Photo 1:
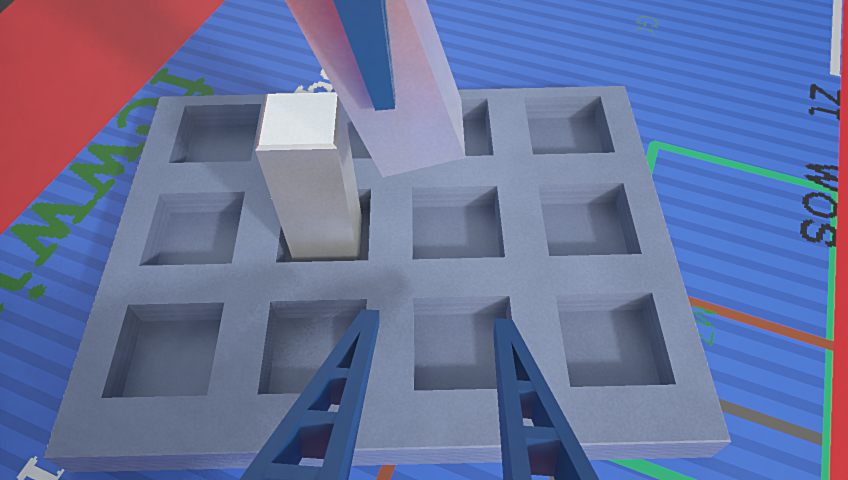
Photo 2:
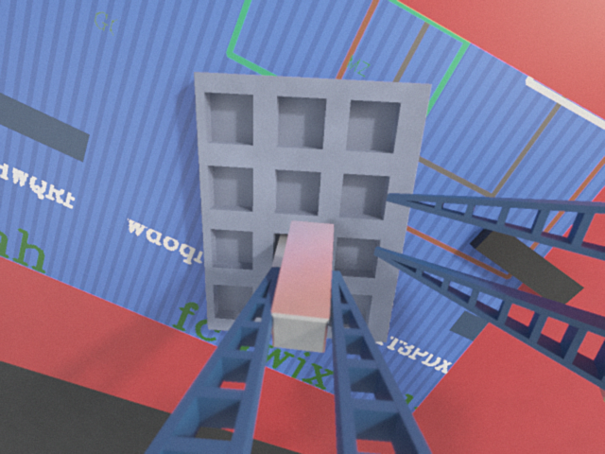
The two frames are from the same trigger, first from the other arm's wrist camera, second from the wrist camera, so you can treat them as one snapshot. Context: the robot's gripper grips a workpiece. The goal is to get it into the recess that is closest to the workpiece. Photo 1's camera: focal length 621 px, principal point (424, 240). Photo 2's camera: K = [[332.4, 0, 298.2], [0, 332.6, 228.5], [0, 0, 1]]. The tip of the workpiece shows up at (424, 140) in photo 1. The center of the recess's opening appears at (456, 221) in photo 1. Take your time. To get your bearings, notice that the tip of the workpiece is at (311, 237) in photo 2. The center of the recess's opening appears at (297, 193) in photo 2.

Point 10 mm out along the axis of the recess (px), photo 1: (457, 201)
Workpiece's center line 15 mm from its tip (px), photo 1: (403, 93)
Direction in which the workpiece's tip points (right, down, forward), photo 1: [0.31, 0.58, 0.75]
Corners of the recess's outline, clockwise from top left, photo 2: (275, 169), (321, 172), (318, 216), (273, 213)
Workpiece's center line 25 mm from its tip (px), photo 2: (306, 273)
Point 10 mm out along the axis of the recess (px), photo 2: (296, 197)
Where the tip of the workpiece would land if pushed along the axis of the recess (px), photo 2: (312, 209)
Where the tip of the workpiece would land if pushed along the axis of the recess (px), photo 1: (426, 248)
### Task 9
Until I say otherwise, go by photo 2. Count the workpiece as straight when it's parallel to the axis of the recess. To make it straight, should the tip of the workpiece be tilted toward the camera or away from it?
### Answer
The tip should be tilted 17° away from the camera.
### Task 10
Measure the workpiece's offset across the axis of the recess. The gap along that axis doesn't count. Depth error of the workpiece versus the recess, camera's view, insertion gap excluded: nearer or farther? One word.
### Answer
farther
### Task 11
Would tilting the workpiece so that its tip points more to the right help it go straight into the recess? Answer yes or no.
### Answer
no
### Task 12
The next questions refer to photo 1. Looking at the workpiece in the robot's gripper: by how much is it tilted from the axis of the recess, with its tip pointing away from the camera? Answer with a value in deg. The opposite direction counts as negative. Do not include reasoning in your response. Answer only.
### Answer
-2
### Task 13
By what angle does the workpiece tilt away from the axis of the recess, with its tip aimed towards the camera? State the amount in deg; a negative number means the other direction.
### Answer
2
